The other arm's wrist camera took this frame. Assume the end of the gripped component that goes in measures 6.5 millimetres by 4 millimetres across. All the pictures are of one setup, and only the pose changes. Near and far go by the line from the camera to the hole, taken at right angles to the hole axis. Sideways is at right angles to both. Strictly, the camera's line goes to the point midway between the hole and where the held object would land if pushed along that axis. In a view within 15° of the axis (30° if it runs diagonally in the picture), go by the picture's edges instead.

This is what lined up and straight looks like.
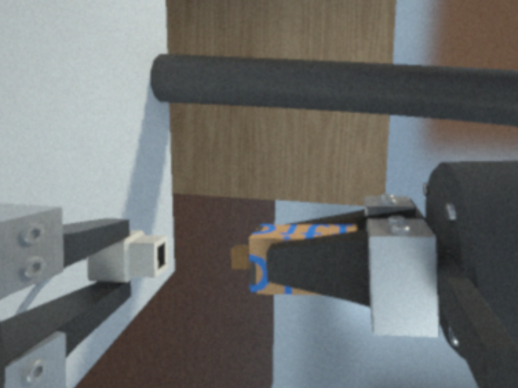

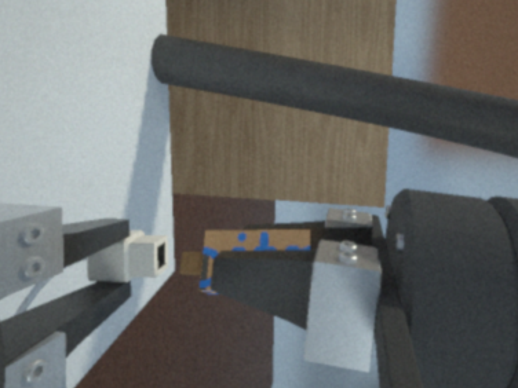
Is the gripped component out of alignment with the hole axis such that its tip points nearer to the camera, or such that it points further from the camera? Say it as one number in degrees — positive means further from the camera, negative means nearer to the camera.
-10
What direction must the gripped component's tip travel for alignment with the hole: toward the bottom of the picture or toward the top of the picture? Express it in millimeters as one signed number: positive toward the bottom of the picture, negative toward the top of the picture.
-2
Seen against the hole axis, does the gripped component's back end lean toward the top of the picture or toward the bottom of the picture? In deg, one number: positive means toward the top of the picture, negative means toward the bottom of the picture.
2
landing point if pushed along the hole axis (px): (153, 262)
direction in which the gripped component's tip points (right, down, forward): [-1.00, -0.01, -0.06]
